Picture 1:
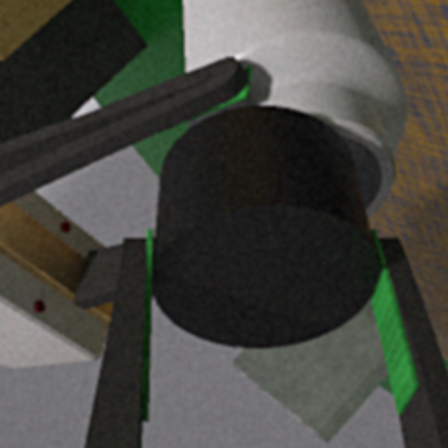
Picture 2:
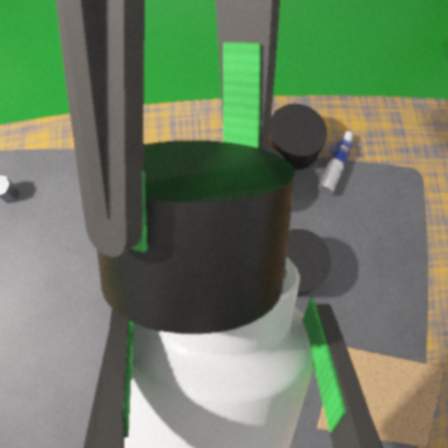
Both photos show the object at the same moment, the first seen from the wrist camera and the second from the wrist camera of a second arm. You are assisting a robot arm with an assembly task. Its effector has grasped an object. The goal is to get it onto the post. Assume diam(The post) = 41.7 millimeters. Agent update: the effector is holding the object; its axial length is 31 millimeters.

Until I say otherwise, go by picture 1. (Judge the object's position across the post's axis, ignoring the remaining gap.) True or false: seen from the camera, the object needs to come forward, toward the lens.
False
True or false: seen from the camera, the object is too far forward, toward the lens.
True
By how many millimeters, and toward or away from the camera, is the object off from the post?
6 mm toward the camera.
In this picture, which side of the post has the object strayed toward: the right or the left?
It has strayed toward the left.
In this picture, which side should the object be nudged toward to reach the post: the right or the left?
It should be nudged toward the right.
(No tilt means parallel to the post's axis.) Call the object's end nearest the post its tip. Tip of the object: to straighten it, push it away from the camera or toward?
Toward
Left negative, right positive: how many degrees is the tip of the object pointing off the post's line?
2°
